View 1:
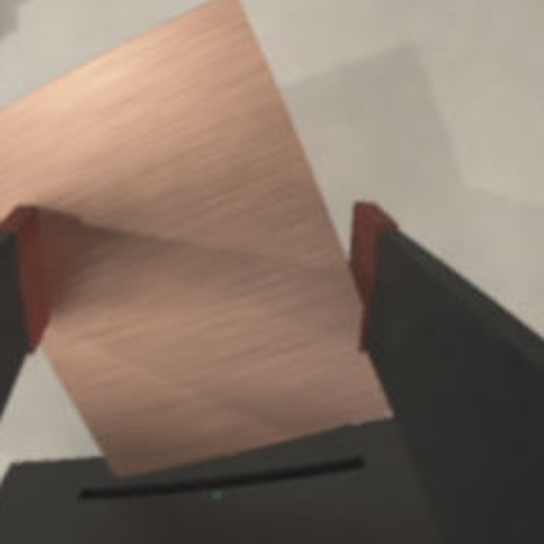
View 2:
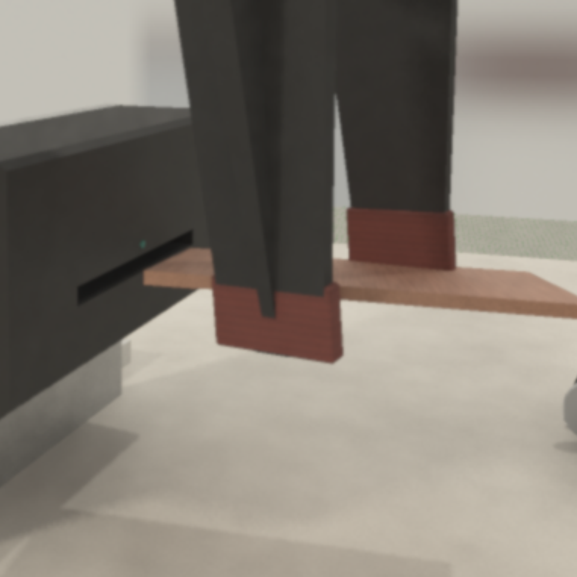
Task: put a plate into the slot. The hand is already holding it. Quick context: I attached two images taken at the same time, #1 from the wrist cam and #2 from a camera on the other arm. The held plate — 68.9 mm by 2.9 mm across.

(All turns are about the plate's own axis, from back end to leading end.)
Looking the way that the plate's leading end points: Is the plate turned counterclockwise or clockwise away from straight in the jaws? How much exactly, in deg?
13 deg clockwise

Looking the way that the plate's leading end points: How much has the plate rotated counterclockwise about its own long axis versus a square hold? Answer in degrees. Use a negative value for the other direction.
-13

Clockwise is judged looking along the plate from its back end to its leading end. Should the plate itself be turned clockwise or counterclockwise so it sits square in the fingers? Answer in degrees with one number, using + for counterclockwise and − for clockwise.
13
